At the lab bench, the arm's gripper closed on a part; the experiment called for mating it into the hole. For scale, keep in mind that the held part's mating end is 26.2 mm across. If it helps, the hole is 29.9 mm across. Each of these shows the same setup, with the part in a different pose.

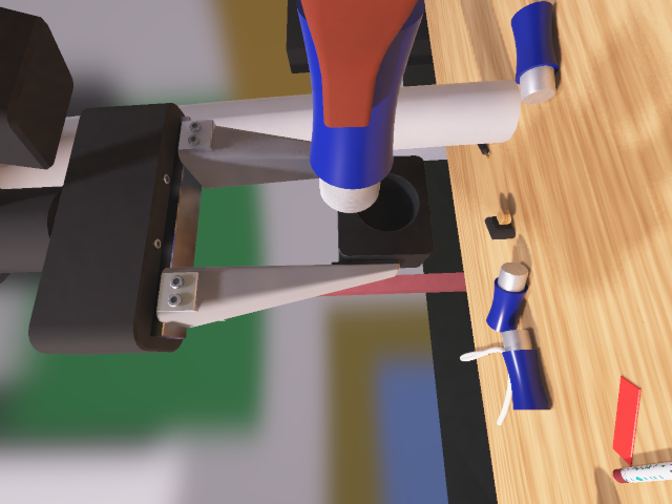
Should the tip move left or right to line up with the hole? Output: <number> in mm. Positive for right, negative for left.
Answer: +18
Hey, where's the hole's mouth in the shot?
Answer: (386, 201)
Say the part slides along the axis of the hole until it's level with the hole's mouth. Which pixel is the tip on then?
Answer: (348, 201)
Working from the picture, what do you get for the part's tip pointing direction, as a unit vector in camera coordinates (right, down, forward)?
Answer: [0.00, 0.50, 0.87]

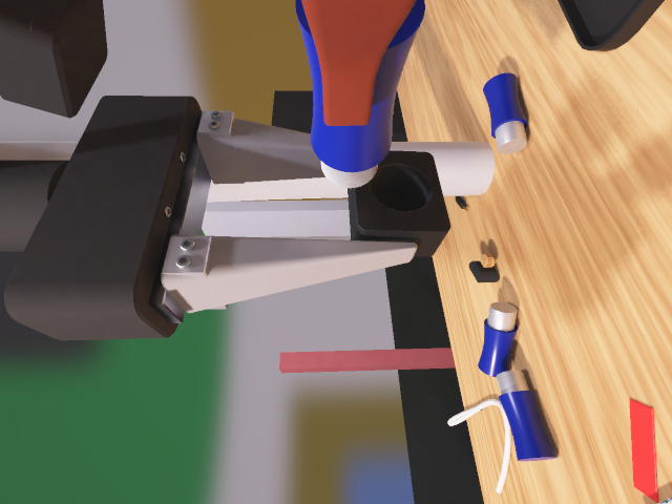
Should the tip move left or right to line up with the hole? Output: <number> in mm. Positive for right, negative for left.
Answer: +27
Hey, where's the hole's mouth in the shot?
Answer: (401, 186)
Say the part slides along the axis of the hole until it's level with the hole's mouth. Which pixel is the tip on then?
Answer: (346, 180)
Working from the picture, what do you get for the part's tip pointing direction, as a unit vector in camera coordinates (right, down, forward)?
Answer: [0.00, 0.31, 0.95]

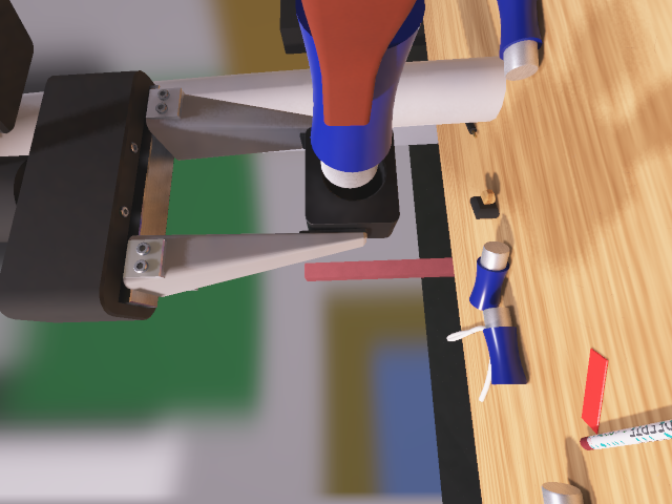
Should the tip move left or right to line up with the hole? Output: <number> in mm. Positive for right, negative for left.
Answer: +2
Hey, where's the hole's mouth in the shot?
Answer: (353, 170)
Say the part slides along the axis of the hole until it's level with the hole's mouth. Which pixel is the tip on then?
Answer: (348, 170)
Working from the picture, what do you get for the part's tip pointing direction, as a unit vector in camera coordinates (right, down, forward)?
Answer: [0.00, 0.31, 0.95]

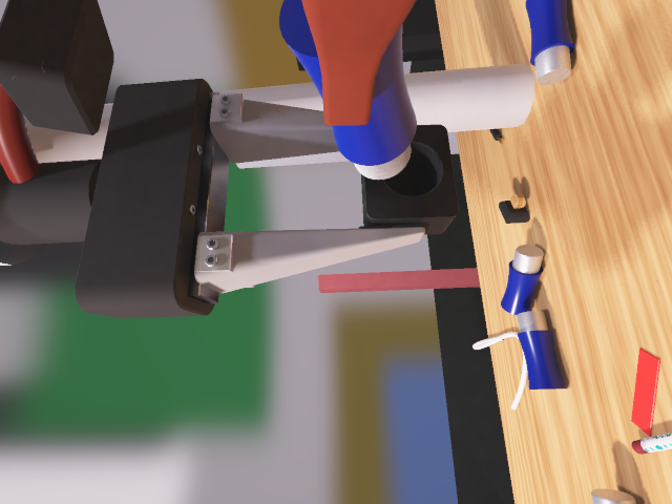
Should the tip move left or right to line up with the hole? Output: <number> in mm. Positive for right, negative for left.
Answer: +15
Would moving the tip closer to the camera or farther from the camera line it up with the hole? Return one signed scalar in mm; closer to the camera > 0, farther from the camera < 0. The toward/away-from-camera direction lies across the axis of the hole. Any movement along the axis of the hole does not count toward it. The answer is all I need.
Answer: -5
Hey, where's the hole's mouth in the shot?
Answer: (411, 168)
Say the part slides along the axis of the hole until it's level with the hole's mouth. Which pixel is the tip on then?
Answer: (379, 170)
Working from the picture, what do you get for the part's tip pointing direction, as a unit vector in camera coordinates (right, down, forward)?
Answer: [0.27, 0.25, 0.93]
